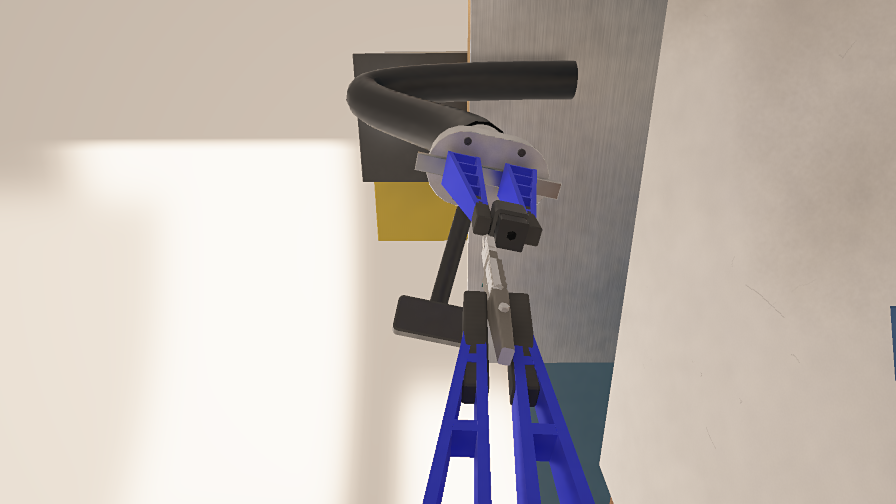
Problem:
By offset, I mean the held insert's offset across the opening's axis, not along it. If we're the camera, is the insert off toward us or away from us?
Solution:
toward us

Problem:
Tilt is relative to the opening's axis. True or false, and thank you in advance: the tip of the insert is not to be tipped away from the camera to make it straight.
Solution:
False

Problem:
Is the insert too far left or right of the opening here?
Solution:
left

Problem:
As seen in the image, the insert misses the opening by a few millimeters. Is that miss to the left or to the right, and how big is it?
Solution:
To the left, 9.5 mm

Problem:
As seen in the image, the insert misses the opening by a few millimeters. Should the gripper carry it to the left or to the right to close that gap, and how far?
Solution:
To the right, 9.5 mm
